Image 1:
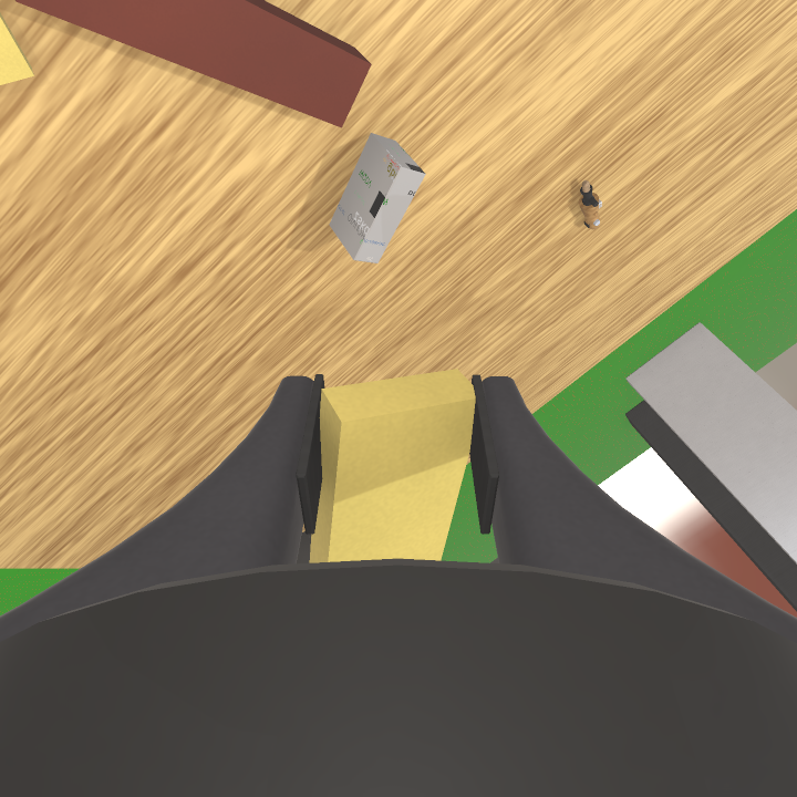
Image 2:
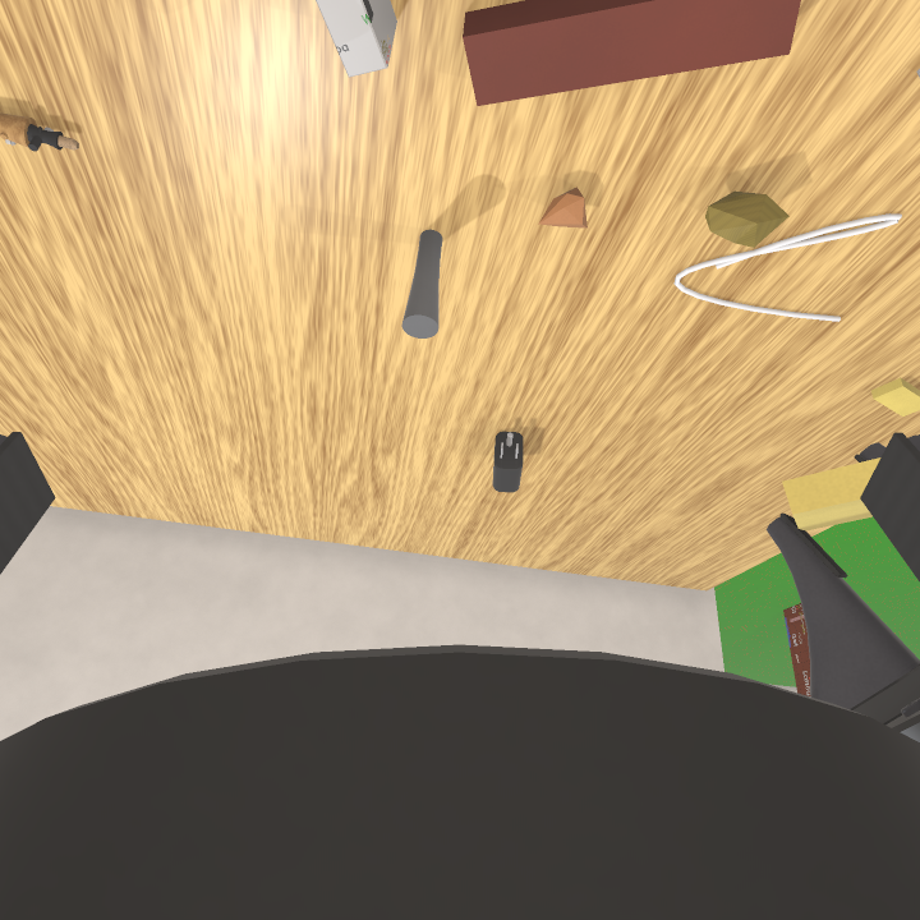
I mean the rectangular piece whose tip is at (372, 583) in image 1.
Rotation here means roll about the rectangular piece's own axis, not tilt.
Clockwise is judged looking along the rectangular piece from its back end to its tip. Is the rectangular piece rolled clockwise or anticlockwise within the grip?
anticlockwise
